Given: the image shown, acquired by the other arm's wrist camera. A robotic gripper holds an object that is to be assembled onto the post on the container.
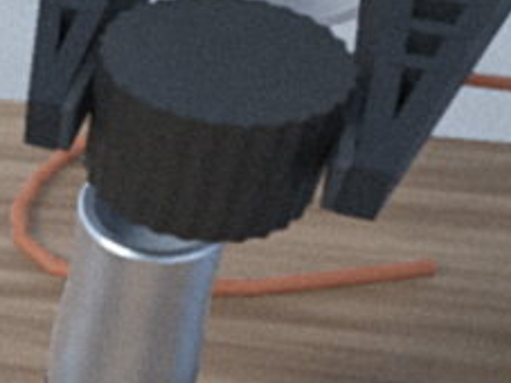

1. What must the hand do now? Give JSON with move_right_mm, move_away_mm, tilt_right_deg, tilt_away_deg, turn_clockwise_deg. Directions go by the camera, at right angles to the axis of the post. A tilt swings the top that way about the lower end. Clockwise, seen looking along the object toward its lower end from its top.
{"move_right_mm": -3.9, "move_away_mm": 5.5, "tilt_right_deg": 0, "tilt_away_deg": -2, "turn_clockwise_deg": 0}
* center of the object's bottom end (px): [196, 169]
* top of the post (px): [155, 206]
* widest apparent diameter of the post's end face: 149 px
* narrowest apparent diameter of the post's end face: 96 px
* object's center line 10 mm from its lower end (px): [214, 96]
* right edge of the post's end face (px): [230, 219]
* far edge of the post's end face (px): [166, 161]
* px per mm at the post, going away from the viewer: 5.0
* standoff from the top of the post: 11.6 mm
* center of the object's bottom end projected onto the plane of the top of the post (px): [179, 239]
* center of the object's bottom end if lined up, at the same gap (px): [170, 136]
